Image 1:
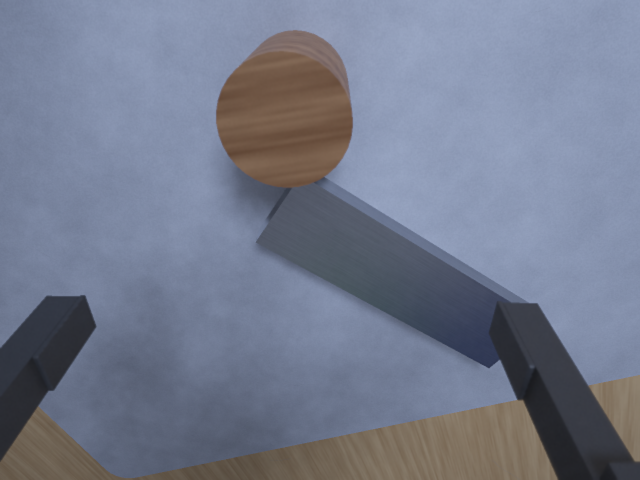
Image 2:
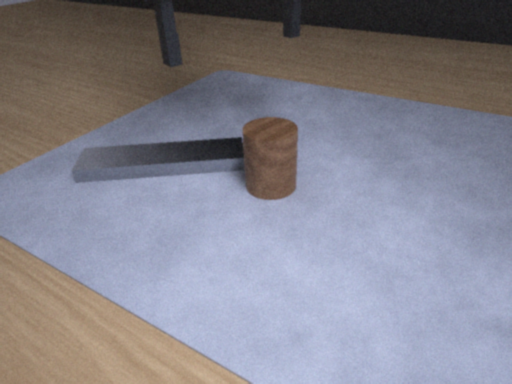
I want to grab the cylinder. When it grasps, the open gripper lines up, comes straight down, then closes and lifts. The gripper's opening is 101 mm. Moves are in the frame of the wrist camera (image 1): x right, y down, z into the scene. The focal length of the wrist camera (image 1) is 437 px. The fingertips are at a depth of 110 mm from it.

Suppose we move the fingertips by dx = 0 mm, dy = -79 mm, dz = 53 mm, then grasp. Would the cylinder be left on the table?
No
